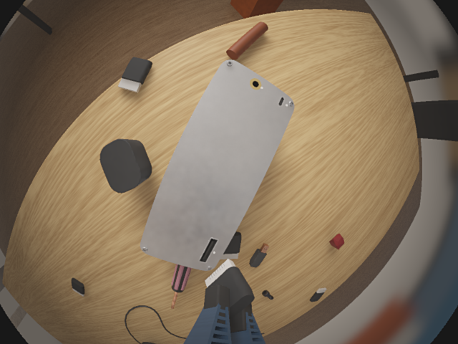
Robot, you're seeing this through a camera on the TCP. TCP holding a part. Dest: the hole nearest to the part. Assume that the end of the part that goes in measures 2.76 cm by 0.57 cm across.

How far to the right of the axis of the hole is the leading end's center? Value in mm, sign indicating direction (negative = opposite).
+4
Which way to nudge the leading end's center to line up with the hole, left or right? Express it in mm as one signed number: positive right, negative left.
-4
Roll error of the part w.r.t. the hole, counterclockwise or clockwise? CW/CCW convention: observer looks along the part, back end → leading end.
Clockwise
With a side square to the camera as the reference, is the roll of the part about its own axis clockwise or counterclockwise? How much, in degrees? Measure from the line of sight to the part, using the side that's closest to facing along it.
31° counterclockwise
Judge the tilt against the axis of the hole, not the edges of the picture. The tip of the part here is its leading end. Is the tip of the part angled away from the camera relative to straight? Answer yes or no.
yes
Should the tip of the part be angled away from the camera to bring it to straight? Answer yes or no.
no
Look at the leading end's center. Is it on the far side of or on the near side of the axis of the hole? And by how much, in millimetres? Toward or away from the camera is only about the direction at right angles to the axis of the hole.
2 mm to the far side
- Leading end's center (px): (218, 271)
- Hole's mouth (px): (208, 251)
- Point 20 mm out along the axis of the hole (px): (211, 265)
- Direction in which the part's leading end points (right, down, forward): [-0.30, -0.11, 0.95]
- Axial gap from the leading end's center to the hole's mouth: 27 mm
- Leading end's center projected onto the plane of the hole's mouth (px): (212, 251)
